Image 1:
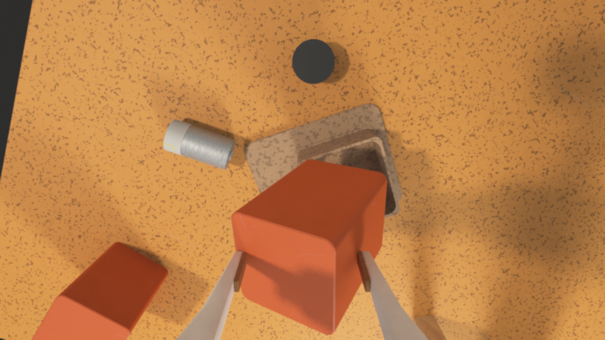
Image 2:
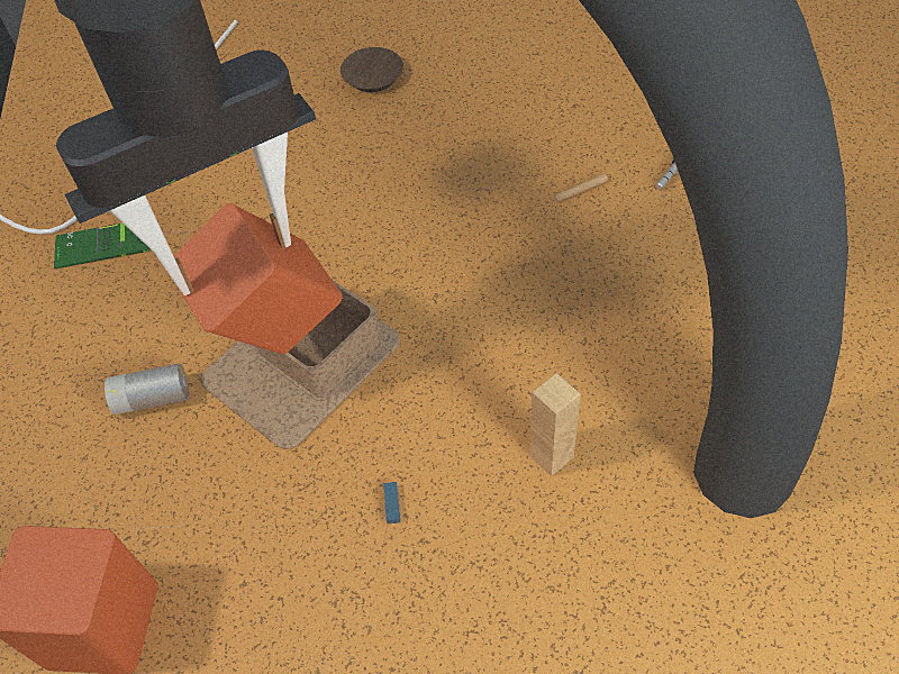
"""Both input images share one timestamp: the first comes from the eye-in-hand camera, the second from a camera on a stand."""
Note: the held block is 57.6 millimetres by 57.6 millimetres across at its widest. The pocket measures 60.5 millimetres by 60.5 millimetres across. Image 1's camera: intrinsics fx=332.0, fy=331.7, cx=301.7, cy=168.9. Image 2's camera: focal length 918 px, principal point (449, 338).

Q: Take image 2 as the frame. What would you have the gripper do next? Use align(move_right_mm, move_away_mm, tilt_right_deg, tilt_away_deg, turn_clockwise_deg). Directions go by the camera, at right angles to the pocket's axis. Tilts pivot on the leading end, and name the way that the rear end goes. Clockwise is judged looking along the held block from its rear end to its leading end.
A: align(8.5, 1.9, 27, 15, -19)

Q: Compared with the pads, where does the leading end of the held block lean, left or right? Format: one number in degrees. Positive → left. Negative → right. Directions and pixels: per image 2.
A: -30

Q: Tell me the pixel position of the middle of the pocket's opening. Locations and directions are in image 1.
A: (349, 188)

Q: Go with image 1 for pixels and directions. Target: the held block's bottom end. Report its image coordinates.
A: (342, 204)

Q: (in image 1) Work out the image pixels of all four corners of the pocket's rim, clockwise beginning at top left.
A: (298, 164), (378, 138), (397, 211), (323, 233)

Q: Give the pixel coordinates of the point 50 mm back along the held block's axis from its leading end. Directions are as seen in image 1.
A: (306, 245)

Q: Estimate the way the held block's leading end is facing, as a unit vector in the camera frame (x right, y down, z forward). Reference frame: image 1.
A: [0.49, -0.37, 0.79]

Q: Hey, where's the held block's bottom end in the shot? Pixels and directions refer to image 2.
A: (292, 296)

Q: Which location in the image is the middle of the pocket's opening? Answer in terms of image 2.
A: (312, 317)

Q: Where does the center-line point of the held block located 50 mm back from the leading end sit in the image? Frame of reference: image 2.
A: (245, 277)

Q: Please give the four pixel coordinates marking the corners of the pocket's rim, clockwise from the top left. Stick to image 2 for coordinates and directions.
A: (249, 324), (311, 269), (374, 311), (312, 370)

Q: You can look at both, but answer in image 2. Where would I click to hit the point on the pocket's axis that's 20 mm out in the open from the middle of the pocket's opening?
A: (306, 299)

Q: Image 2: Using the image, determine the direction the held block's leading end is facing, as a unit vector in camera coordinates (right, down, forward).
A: [0.41, 0.19, 0.90]

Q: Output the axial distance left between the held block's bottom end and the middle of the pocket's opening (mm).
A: 30.1 mm

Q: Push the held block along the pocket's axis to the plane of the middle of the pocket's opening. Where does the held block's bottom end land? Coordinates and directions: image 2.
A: (300, 323)

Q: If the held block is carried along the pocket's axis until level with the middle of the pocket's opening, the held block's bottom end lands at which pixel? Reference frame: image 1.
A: (338, 188)

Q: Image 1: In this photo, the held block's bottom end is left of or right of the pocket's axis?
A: Left

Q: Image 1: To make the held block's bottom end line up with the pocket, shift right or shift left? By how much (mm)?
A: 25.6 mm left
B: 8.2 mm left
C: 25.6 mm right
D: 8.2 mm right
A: D
